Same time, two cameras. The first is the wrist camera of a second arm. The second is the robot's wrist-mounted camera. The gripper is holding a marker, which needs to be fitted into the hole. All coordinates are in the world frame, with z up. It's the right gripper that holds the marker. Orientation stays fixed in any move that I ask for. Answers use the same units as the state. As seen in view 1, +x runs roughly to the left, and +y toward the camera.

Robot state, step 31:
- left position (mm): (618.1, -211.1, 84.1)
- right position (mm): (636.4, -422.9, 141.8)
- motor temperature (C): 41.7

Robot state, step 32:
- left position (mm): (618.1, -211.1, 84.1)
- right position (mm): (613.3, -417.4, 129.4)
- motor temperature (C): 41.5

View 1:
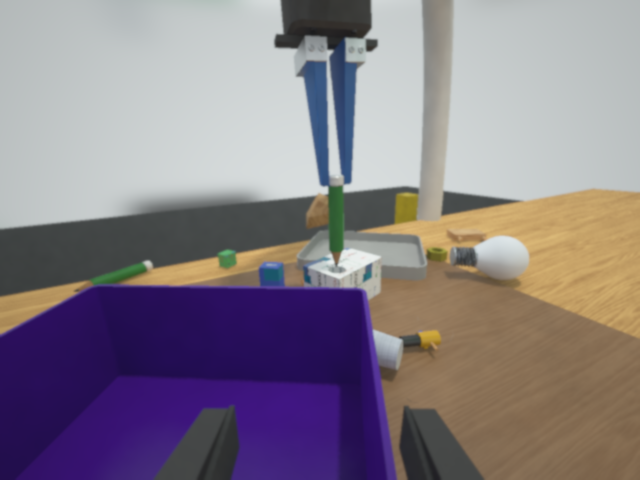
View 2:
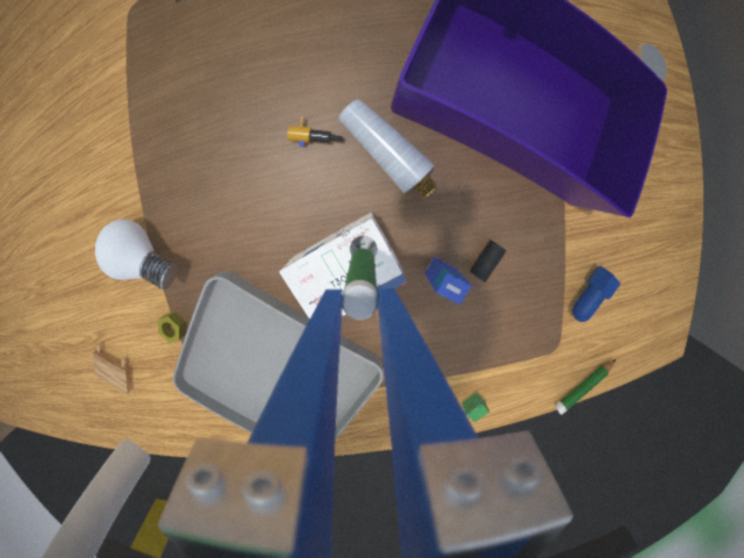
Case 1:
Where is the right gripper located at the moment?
(613.3, -417.4, 129.4)
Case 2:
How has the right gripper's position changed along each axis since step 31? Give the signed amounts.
(-23.1, 5.5, -12.4)
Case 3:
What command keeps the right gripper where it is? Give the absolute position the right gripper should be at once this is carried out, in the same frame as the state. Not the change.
(613.3, -417.4, 129.4)
